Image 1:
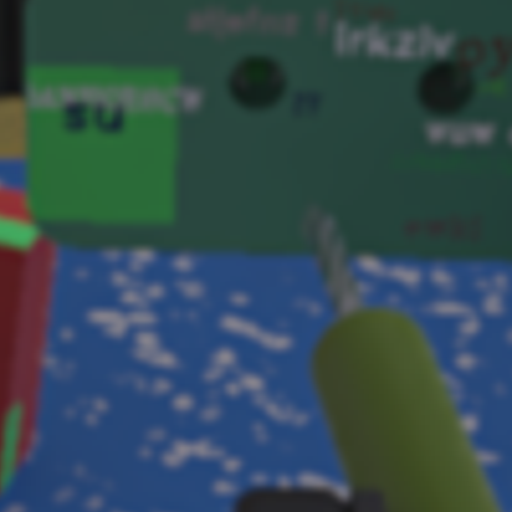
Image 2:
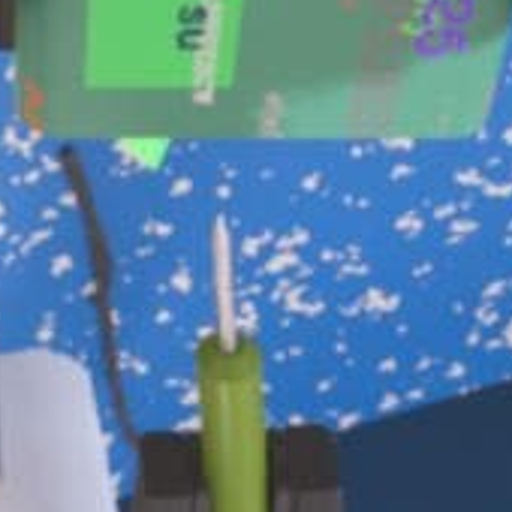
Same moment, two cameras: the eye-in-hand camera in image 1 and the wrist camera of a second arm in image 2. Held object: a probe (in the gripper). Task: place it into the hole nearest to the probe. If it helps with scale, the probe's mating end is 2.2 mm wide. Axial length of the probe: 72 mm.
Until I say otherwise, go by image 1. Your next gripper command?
Tilt the probe's tail end 7° left, pivoting on its tip. Move the probe 3.8 mm left and 1.9 mm toward the camera. Then push it straight in.
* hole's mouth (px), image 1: (257, 83)
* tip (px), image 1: (310, 205)
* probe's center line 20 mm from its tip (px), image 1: (355, 325)
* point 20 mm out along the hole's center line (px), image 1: (259, 176)
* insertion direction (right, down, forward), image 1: [0.07, -0.56, 0.83]
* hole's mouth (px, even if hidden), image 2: (202, 77)
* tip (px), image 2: (219, 215)
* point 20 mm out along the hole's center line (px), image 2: (188, 213)
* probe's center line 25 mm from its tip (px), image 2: (228, 354)
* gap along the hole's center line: 21.8 mm
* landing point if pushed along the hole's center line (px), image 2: (237, 68)
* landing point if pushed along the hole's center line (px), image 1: (302, 100)
